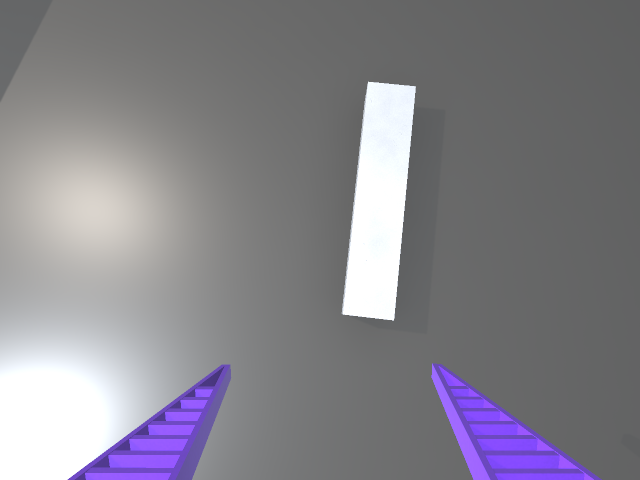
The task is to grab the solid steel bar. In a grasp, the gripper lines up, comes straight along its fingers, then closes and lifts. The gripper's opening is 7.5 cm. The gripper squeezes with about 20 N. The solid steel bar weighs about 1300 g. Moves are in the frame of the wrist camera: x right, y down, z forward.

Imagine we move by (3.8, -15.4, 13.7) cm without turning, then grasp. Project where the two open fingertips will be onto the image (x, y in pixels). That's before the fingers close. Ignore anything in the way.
(326, 84) and (438, 83)

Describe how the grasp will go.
The fingers miss it, and close on air.
